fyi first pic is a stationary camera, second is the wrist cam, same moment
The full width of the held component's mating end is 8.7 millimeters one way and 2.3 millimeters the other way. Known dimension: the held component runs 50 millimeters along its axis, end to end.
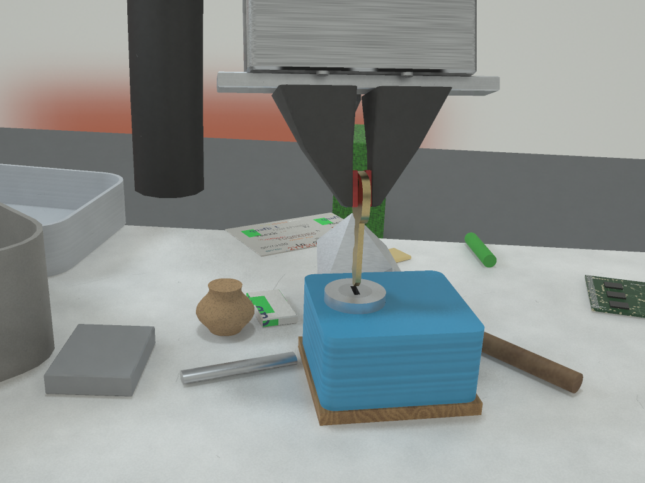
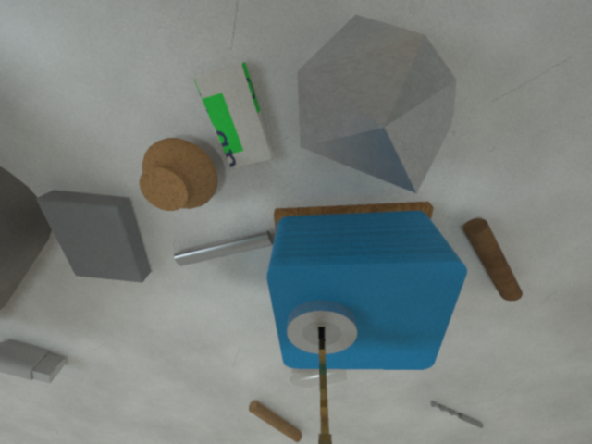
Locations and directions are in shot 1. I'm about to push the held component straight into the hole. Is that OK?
Yes. It's lined up and straight, so slide it straight in.
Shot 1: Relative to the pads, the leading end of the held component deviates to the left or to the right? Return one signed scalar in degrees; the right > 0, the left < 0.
-0.1
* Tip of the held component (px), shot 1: (355, 284)
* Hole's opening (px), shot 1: (355, 290)
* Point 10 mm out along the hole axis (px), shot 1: (356, 269)
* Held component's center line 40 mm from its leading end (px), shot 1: (361, 195)
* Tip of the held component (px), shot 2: (321, 340)
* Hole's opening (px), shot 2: (321, 334)
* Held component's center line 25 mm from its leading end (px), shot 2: (324, 420)
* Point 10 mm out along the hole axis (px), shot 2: (322, 360)
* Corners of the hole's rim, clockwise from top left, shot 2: (317, 326), (324, 326), (325, 341), (318, 341)
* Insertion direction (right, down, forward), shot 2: [0.06, -0.53, 0.85]
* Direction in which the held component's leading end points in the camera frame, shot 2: [0.05, -0.53, 0.85]
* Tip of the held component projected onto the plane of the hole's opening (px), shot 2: (321, 334)
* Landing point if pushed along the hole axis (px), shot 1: (355, 290)
